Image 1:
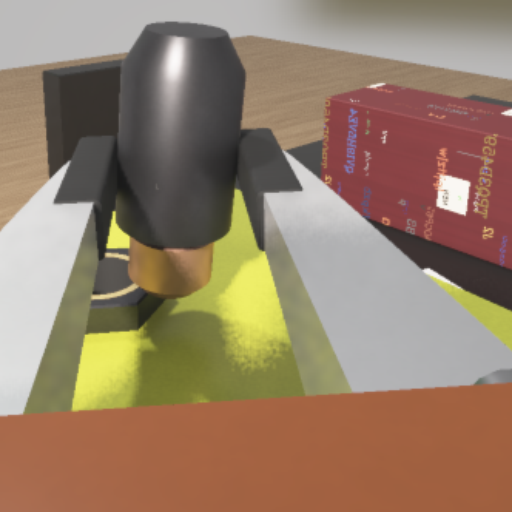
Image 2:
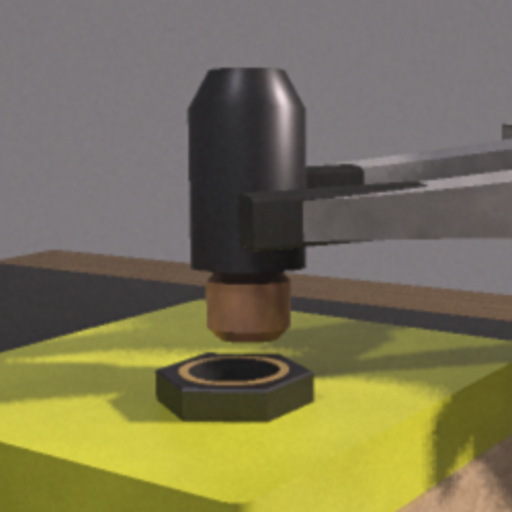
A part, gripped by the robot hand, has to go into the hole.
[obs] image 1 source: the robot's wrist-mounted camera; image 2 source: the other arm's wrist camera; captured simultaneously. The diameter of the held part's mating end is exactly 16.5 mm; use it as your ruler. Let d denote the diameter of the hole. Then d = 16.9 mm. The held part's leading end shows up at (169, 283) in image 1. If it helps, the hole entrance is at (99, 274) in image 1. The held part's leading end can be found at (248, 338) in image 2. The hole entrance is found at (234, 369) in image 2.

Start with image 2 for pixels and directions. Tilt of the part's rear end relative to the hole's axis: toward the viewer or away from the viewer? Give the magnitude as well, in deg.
away, 5 degrees

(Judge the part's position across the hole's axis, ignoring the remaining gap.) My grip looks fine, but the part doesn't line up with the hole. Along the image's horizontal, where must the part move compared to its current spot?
To the left of it.

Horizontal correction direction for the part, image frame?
left

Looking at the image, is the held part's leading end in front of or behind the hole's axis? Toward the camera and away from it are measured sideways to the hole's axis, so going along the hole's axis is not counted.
behind
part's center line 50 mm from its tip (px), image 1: (186, 35)
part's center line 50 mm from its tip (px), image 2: (246, 76)
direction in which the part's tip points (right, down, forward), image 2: [0.00, 0.98, 0.19]
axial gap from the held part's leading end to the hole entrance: 1.9 mm
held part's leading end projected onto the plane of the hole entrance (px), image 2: (249, 347)
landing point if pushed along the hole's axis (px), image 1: (169, 291)

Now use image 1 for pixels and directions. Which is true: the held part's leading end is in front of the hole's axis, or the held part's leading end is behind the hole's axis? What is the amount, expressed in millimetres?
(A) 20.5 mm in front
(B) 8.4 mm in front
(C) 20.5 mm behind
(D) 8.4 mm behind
B

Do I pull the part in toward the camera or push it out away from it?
Push it out away from the camera, 8.4 mm.

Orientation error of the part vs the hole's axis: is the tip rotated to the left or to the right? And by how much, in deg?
left, 4 degrees

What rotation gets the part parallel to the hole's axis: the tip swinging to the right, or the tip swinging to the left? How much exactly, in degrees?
right, 4 degrees
